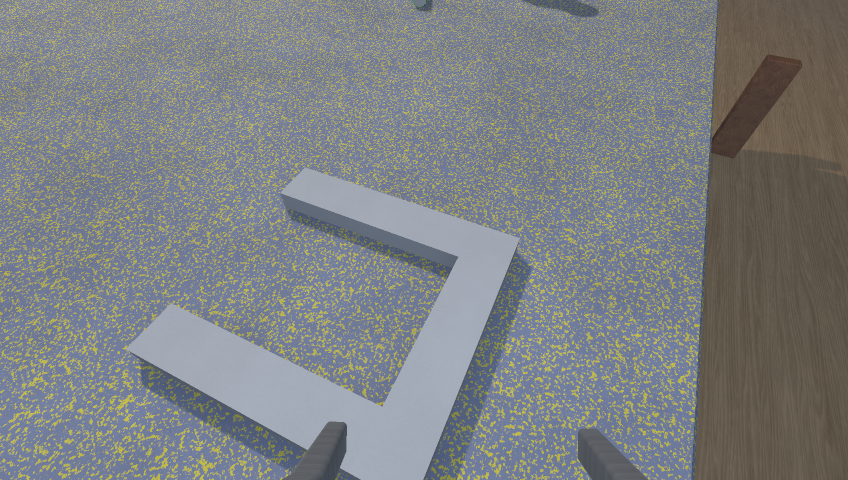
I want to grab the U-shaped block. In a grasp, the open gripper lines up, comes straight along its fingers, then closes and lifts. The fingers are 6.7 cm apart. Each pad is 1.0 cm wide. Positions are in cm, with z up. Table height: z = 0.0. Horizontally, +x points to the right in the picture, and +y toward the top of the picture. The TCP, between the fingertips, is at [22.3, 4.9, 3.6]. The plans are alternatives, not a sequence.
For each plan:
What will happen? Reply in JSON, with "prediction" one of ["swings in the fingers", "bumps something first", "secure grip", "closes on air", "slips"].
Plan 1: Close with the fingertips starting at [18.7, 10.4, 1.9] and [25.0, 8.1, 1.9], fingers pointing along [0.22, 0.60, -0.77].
{"prediction": "closes on air"}
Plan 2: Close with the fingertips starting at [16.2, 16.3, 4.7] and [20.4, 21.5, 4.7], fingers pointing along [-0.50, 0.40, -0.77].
{"prediction": "closes on air"}
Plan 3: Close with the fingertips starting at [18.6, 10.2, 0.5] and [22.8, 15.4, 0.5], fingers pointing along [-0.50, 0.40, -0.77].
{"prediction": "bumps something first"}
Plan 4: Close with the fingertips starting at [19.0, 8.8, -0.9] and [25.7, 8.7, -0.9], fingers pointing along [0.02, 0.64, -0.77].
{"prediction": "bumps something first"}
